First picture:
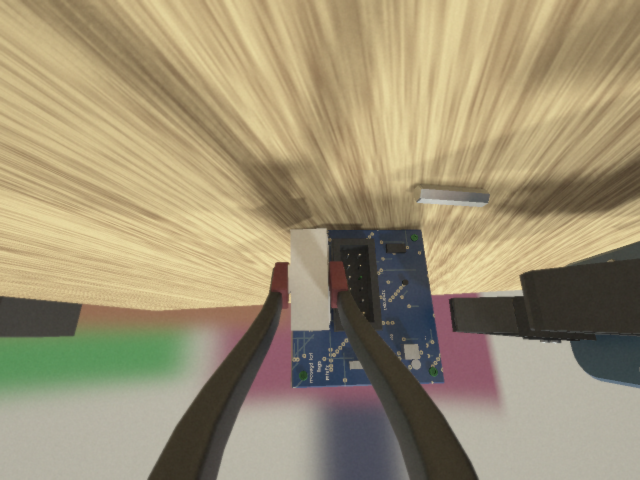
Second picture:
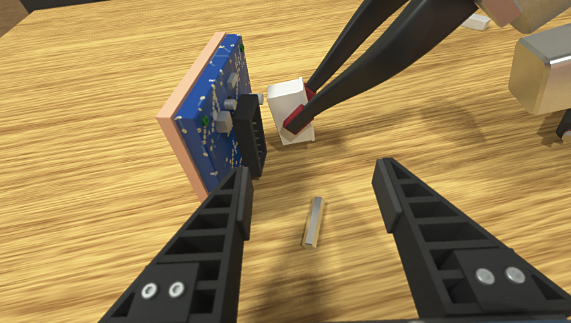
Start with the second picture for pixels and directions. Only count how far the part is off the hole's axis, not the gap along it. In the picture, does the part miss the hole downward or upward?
It misses upward in the picture.
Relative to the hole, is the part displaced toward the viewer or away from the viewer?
Away from the viewer
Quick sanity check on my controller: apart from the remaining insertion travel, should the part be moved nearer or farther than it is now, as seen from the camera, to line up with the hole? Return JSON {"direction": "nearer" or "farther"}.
{"direction": "nearer"}
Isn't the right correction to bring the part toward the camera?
Yes
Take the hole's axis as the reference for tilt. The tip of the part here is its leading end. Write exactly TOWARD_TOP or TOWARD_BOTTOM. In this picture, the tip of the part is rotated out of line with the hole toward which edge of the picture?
TOWARD_BOTTOM
